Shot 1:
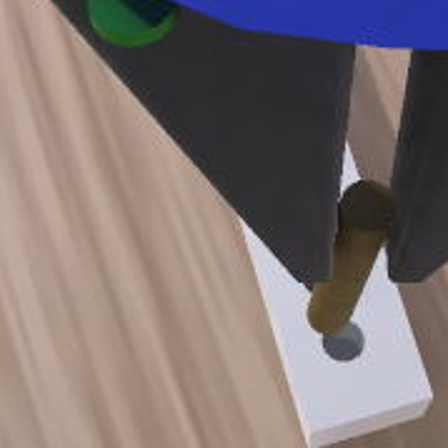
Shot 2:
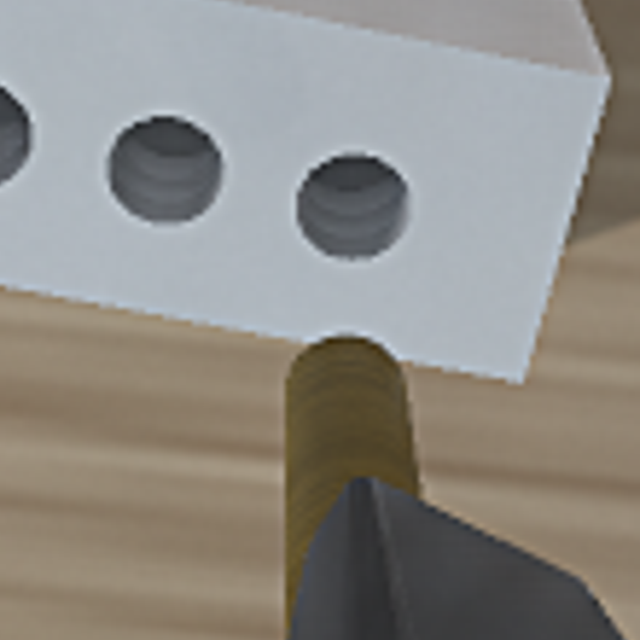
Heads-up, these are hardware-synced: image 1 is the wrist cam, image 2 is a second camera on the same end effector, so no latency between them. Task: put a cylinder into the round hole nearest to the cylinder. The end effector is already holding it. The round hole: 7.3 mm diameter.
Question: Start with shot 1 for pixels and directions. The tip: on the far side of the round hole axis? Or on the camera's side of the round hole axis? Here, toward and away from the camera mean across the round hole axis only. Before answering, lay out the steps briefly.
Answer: Shot 1: tip at [328, 314], round hole at [343, 340]
Shot 2: tip at [345, 391], round hole at [353, 207]
Let g be the gap along the axis, d the offset away from shot 1's camera, and s the offset to the right in shot 1
s ≈ -2.9 mm
In shot 1 it looks 3.6 mm out along the axis: 0.27 g + 0.96 d + 0.03 s = 3.6
In shot 2 it looks 10.1 mm out along the axis: 0.4 g - 0.59 d - 0.7 s = 10.1
Solving: g = 18.3 mm, d = -1.3 mm
=> Camera's side
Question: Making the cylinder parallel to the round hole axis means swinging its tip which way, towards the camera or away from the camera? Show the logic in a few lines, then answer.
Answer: If it were straight, the cylinder would be seen about 17° from end-on
It's seen about 20° from end-on
Its tail end leans 20 - 17 = 3° away from the camera, so its tip points towards the camera
=> Away
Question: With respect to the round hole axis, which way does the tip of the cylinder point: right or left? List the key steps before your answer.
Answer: Tip at [328, 314]
30 mm back along its center line: [356, 237]
If it were straight, that would be at [336, 244]
The difference has a component of 19.5 px right
At about 8.0 px/mm, that's 19.5 / 8.0 = 2.4 mm
Its tail end leans asin(2.4 / 30) = 5° that way, so its tip points left
=> Left
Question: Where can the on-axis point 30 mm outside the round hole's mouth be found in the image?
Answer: [352, 284]
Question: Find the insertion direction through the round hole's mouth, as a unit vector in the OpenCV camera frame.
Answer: [0.00, 0.31, 0.95]
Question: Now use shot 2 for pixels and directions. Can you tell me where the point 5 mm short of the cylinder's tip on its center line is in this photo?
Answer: [348, 430]
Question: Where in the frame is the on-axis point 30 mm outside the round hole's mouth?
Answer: [366, 455]
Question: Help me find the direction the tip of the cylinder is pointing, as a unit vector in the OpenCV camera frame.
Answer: [-0.03, -0.33, 0.94]
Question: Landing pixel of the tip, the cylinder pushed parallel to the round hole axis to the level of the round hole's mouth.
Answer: [340, 252]
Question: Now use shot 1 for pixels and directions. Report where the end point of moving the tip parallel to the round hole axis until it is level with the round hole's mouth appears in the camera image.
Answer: [325, 345]
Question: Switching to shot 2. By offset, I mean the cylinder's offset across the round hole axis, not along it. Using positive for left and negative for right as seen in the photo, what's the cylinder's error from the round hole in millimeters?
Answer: +0.9 mm
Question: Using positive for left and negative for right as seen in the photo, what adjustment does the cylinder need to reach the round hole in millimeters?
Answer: -0.9 mm
